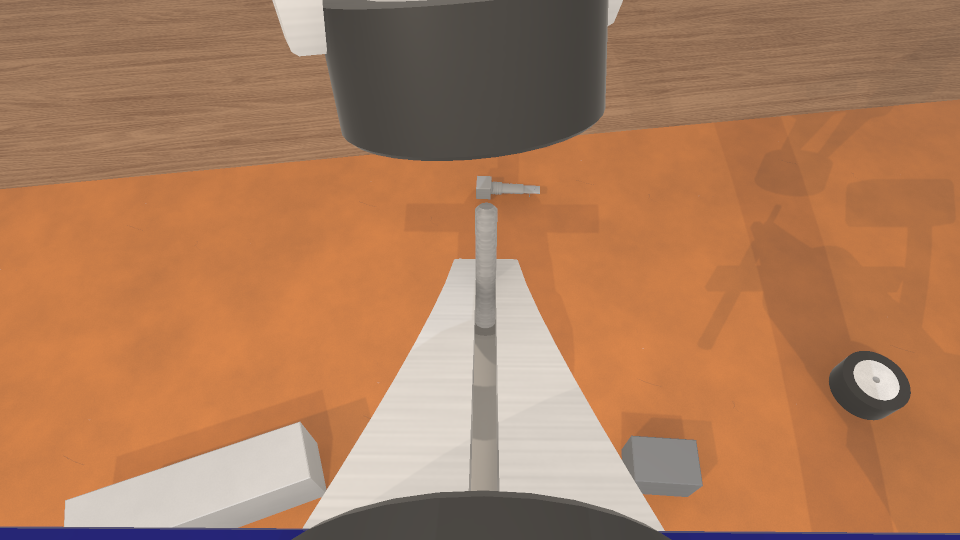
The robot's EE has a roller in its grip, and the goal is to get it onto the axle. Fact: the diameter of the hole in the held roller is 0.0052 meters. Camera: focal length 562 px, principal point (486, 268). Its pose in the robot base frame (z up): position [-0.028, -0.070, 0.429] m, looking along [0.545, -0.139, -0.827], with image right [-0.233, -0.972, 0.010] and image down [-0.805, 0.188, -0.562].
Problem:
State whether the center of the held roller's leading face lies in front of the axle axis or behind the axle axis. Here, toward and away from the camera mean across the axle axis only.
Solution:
In front
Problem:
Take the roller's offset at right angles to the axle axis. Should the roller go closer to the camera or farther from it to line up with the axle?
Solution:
Farther
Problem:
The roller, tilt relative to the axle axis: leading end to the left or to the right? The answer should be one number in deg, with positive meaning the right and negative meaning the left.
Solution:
5
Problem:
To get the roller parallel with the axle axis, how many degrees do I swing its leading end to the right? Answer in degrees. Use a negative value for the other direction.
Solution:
-5
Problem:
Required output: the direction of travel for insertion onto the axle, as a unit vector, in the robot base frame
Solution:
[-0.36, 0.09, -0.93]
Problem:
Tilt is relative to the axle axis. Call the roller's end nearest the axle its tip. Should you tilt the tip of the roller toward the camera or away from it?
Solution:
away
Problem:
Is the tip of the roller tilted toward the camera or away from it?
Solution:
toward
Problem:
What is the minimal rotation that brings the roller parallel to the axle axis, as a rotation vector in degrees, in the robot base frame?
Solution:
[4, -4, -2]
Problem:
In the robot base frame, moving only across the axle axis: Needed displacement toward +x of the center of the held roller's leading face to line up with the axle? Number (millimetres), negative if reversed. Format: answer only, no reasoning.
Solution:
1.5
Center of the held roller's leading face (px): (472, 116)
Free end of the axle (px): (486, 206)
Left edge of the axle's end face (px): (479, 206)
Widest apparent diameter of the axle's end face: 14 px
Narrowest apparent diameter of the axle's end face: 7 px
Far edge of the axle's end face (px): (486, 202)
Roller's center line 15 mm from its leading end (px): (464, 27)
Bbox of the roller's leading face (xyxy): [343, 84, 604, 162]
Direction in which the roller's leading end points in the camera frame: [0.08, 0.86, 0.51]
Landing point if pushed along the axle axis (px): (473, 211)
